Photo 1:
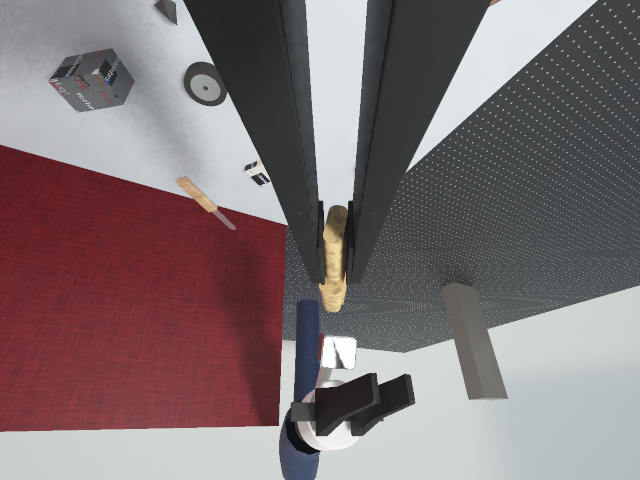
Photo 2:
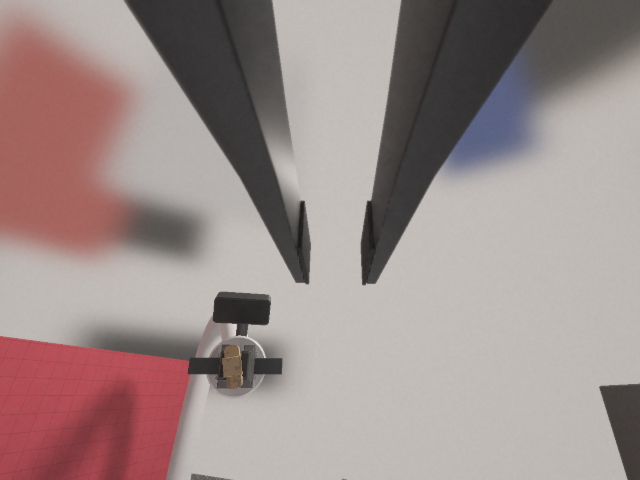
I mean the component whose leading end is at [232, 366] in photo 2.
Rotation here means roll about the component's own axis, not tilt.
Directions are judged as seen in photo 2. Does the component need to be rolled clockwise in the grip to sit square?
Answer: Yes
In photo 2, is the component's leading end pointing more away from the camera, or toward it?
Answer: Toward
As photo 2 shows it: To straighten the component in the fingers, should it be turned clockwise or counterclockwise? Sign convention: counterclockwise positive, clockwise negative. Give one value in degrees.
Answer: -11
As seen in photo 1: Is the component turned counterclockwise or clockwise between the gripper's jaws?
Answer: Clockwise
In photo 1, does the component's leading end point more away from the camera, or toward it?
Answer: Away
